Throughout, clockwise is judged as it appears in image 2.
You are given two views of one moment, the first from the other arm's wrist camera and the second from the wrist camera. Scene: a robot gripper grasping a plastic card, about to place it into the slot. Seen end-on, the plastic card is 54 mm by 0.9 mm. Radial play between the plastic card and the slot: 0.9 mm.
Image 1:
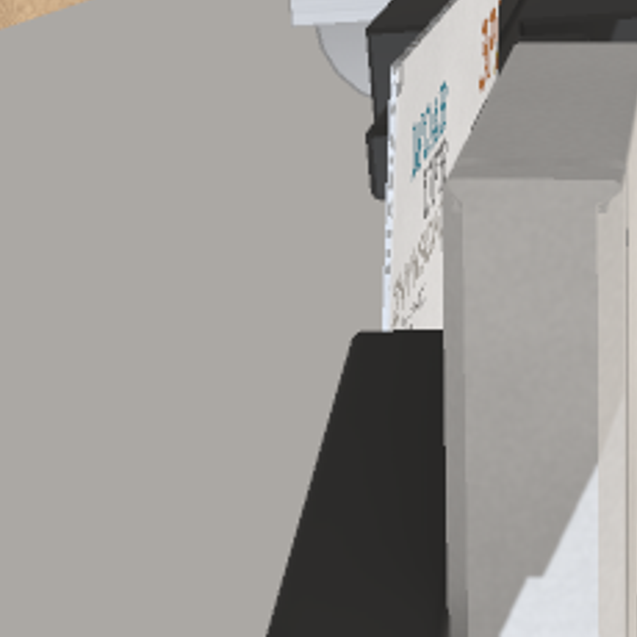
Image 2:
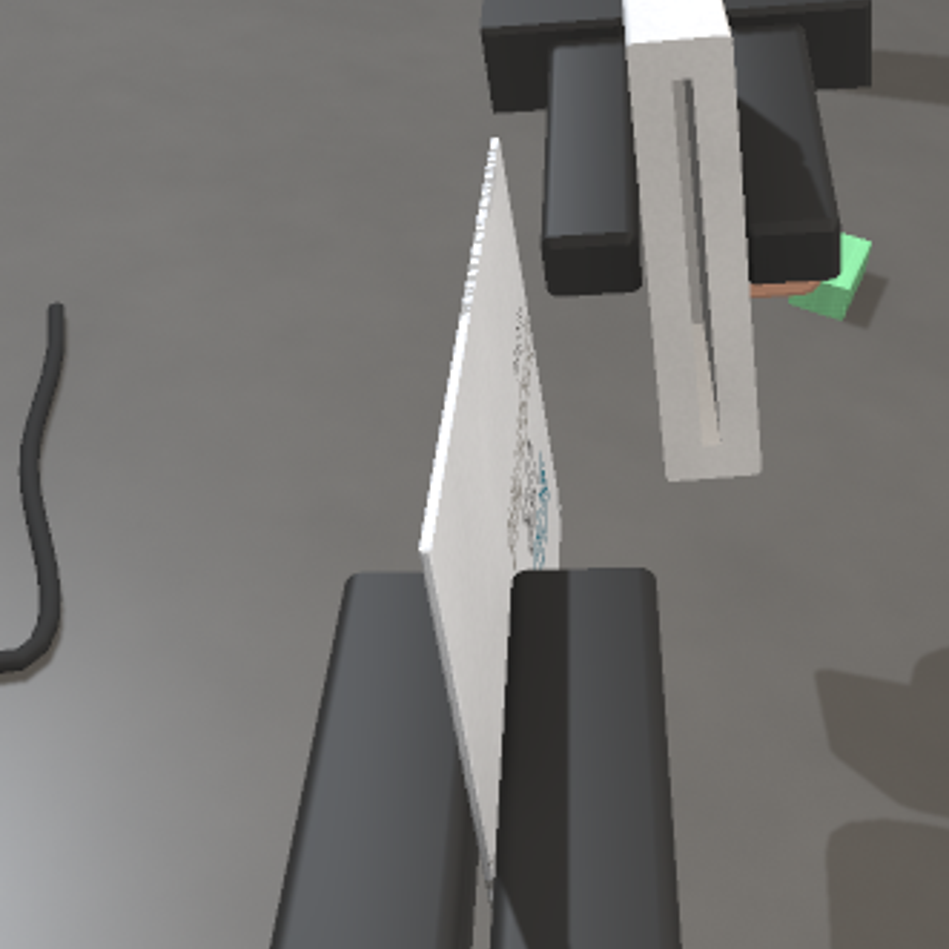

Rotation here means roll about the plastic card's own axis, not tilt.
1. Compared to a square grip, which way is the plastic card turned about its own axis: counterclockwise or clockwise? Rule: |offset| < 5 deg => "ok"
Counterclockwise
